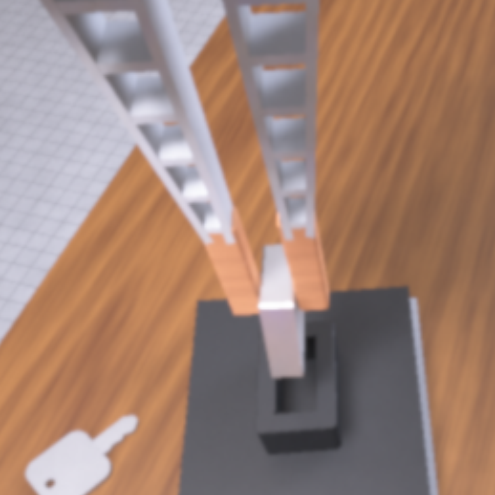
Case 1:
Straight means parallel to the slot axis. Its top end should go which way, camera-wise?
Toward the camera.
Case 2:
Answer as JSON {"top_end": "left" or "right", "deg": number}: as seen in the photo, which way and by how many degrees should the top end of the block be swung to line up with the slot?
{"top_end": "left", "deg": 5}
